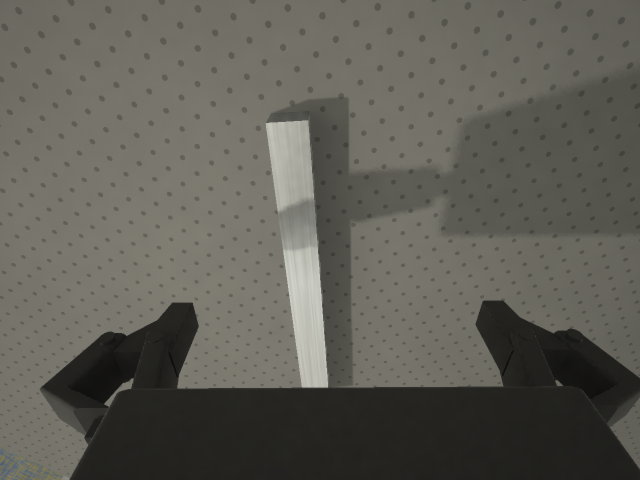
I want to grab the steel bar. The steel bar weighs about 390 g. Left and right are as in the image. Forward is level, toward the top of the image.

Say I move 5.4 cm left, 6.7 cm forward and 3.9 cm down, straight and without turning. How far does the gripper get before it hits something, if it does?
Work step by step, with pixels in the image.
Path of the gripper's tip: (337, 314) to (192, 106)
Height above the table: 5.5 cm to 1.6 cm
Nothing is in the way.
Answer: All the way

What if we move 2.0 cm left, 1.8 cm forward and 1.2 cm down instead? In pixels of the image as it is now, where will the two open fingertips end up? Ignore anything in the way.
(144, 257) and (425, 255)

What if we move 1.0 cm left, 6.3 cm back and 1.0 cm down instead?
(204, 395) and (419, 393)

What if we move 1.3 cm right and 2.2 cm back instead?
(238, 355) and (497, 353)
